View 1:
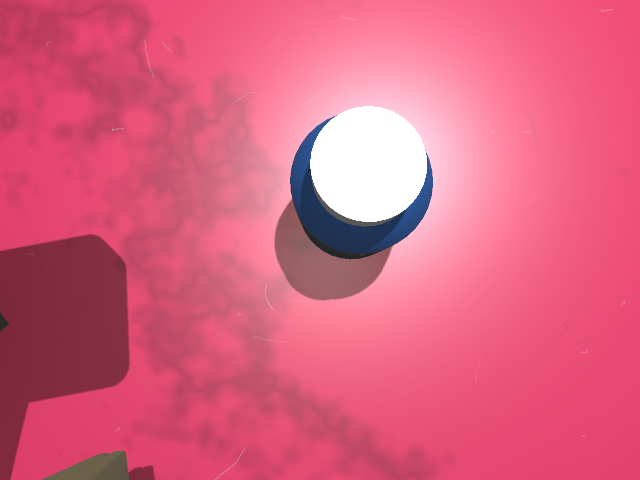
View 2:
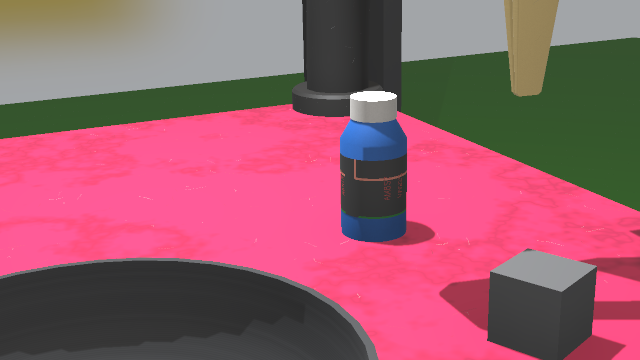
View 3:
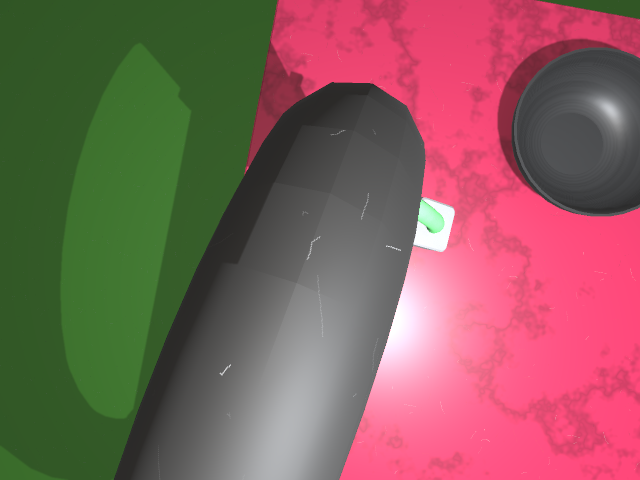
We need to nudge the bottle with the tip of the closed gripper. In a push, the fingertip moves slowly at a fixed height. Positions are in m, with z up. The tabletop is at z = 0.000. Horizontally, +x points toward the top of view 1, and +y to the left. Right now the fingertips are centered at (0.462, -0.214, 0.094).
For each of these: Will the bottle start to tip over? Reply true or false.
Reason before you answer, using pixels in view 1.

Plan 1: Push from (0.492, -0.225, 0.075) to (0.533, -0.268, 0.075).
Center of mass: (357, 192)
Path: (191, 337) to (359, 177)
The push is 0.075 m up, and the edge of the base is 0.020 m past the center of mass.
Tipping takes table friction over about 0.3, and most tables have more.
Answer: true
